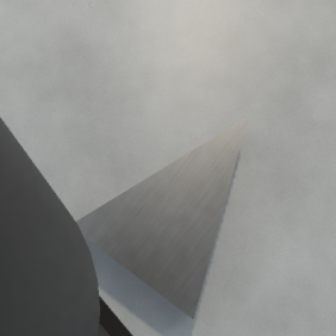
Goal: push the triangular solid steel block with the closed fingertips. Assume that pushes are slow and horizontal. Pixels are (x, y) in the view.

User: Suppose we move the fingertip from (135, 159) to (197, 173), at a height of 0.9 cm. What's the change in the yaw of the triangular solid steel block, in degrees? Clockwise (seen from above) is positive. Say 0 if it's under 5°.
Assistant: 26
